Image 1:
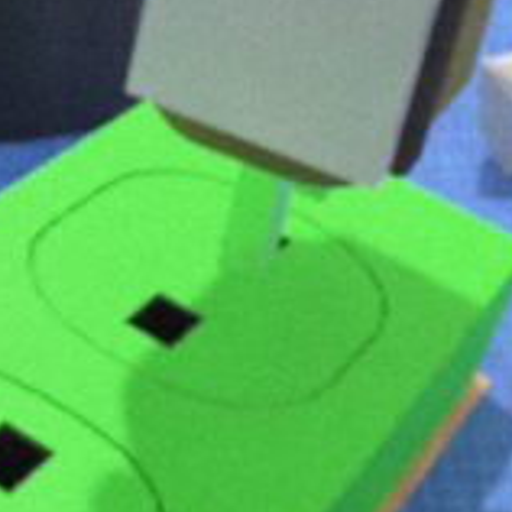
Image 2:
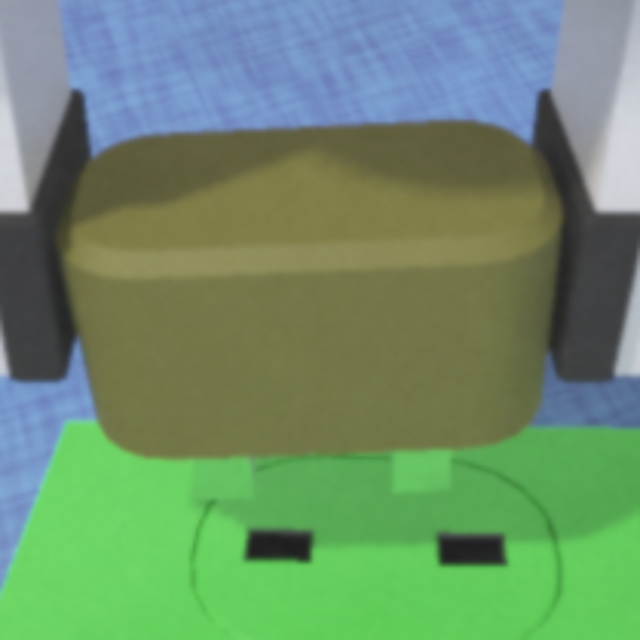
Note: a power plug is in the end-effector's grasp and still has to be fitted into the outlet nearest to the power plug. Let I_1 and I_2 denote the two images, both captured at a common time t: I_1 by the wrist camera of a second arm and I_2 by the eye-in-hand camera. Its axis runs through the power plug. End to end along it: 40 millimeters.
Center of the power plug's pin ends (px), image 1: (282, 225)
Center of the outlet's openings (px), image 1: (212, 278)
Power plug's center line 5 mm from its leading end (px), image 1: (293, 182)
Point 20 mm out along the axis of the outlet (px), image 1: (273, 115)
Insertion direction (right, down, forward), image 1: [-0.26, 0.87, 0.42]
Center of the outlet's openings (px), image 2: (374, 547)
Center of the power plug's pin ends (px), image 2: (323, 485)
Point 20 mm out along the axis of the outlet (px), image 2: (376, 405)
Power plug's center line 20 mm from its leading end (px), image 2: (315, 350)
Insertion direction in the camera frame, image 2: [0.03, 0.84, 0.55]
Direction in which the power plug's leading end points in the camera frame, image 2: [0.05, 0.77, 0.63]
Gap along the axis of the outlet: 6.2 mm
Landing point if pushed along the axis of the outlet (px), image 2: (324, 525)
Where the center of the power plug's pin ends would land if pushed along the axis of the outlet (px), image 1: (264, 273)
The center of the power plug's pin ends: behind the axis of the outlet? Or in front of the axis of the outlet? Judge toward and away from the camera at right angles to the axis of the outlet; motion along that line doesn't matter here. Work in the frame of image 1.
Behind
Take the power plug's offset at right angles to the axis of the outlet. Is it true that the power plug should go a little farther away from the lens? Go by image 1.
No
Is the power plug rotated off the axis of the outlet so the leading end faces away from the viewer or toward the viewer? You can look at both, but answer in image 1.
Toward
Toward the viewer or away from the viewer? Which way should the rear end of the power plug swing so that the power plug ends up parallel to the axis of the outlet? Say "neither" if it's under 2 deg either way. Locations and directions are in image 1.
Toward
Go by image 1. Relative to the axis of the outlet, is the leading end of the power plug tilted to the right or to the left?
Right
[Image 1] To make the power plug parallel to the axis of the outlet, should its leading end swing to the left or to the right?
Left
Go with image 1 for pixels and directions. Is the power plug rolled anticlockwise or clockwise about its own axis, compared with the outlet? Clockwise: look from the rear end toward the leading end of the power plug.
Anticlockwise
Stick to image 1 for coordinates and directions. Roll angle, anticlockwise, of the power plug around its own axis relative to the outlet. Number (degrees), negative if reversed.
+3
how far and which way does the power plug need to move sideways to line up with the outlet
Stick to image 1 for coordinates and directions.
4.8 mm left
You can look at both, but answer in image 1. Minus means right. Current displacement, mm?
-4.8 mm
